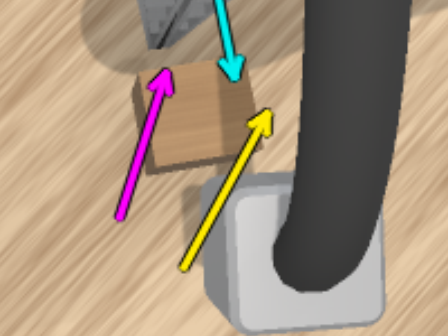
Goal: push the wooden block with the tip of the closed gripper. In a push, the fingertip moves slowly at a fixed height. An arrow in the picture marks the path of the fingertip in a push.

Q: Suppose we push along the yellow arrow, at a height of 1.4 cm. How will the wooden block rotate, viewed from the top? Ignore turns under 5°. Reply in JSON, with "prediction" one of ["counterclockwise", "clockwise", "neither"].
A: {"prediction": "counterclockwise"}

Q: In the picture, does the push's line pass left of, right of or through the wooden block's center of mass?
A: Right of it

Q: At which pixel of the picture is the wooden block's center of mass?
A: (192, 118)

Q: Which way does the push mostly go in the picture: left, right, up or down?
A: up

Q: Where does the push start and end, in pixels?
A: From (183, 267) to (267, 113)
